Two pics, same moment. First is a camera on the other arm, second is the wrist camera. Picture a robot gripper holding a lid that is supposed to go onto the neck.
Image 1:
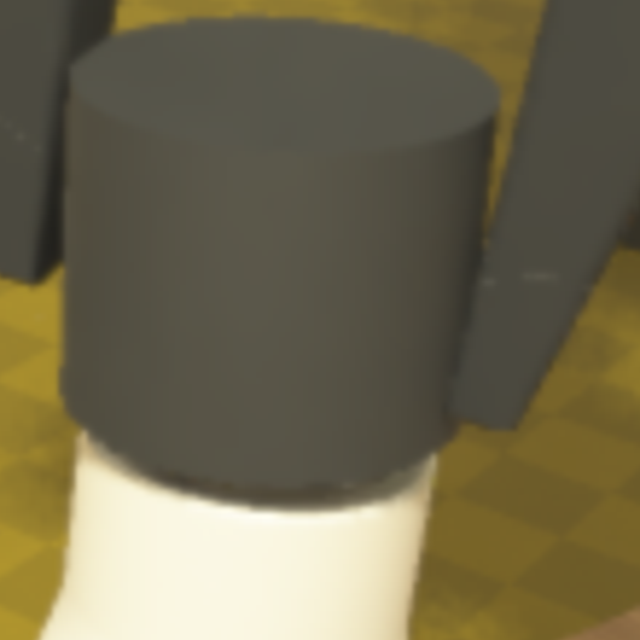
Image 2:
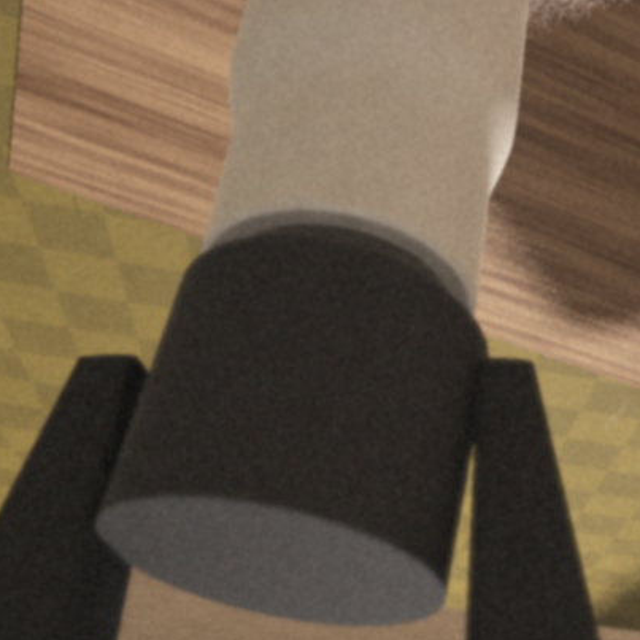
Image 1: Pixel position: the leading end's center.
(260,396)
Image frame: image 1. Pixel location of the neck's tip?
(259,428)
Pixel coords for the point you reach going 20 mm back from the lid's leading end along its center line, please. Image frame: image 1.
(275,192)
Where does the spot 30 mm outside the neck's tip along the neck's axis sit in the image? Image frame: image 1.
(302,126)
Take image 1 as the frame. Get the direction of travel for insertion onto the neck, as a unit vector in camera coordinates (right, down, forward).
[-0.08, 0.89, 0.46]
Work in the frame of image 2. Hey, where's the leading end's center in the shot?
(336,333)
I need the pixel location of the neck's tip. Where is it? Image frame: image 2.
(339,297)
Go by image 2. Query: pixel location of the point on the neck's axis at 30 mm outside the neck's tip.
(296,526)
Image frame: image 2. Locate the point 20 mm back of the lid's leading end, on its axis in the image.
(297,482)
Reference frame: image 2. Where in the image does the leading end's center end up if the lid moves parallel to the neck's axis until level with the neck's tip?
(342,304)
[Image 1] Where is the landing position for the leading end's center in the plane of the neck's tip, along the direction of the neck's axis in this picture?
(254,435)
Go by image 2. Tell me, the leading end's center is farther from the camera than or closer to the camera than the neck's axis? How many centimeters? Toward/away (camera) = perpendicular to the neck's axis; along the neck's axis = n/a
0.15 cm farther
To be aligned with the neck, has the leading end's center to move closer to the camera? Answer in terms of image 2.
Yes
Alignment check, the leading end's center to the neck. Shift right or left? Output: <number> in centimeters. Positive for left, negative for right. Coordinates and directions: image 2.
0.05
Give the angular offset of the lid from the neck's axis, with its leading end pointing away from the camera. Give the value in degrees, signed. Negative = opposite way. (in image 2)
-1
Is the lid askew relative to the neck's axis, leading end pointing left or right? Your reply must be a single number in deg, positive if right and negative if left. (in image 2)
3
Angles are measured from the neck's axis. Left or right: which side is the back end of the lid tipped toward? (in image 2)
Left
